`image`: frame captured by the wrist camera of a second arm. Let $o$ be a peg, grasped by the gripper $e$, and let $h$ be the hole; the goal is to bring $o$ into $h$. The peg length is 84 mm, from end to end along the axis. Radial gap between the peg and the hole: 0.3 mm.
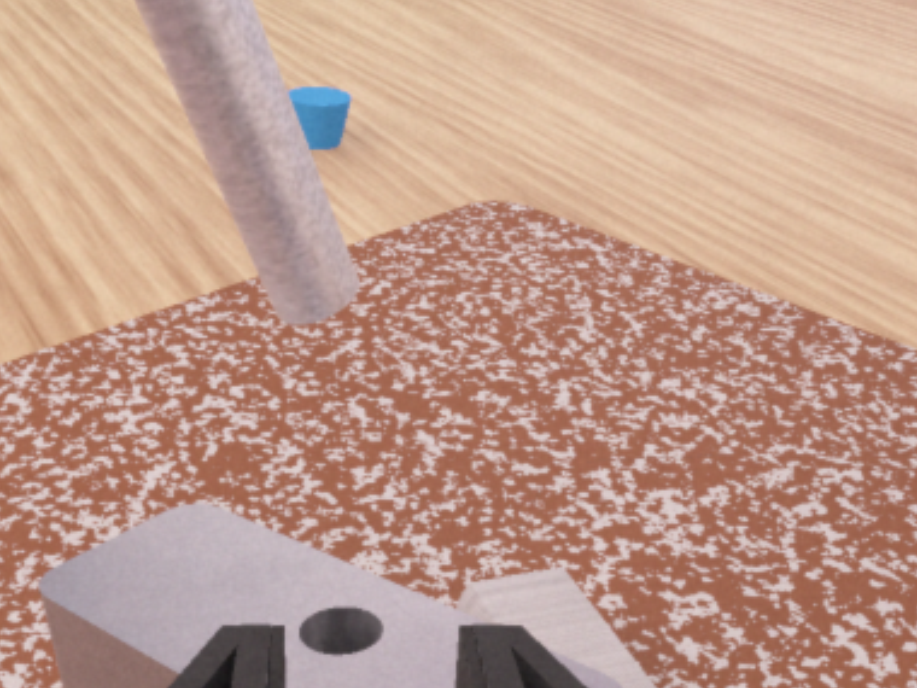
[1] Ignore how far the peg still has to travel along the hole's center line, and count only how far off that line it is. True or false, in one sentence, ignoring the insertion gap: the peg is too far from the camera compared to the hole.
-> True, it is too far from the camera.
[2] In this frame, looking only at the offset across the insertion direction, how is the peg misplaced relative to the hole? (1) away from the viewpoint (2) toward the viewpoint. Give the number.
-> 1
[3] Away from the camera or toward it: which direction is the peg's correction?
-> Toward the camera.
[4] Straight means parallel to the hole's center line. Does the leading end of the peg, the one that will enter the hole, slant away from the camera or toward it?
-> away
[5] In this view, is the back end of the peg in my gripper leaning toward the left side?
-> Yes
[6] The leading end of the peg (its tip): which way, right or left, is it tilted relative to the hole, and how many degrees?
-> Right, 17°
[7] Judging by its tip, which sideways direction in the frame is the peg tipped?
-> Right
